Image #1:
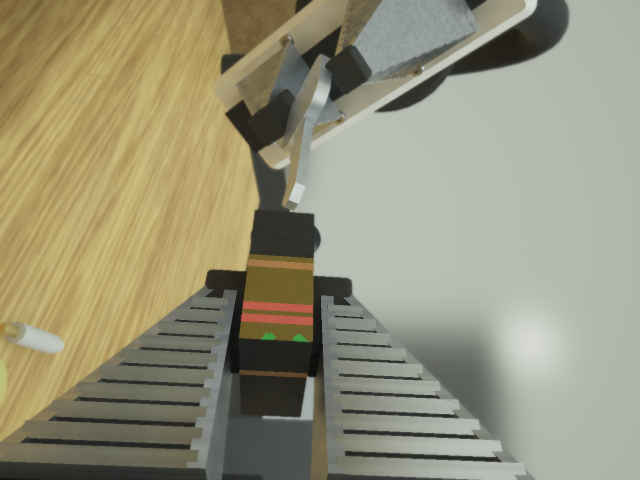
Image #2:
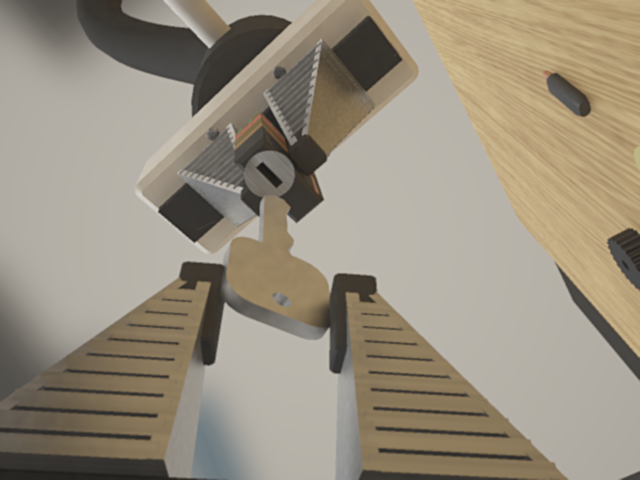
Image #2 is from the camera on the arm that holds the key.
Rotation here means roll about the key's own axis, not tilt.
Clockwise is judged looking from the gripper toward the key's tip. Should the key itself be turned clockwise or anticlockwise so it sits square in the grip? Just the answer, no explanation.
anticlockwise
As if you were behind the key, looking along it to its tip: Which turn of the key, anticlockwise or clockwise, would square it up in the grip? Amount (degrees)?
23° anticlockwise
